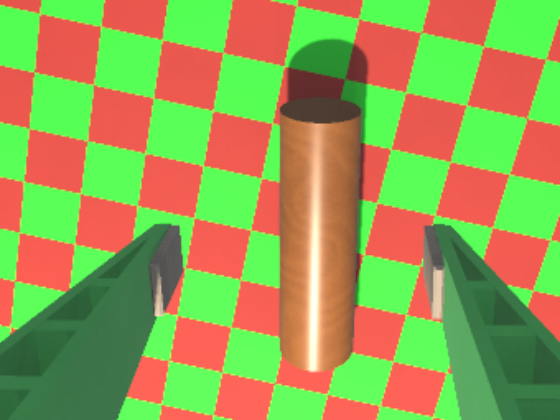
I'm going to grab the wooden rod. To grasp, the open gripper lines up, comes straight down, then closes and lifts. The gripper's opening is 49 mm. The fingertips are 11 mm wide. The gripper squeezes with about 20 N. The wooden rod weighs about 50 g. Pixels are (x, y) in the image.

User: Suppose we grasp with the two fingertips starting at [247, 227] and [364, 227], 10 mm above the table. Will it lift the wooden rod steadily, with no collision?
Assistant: Yes
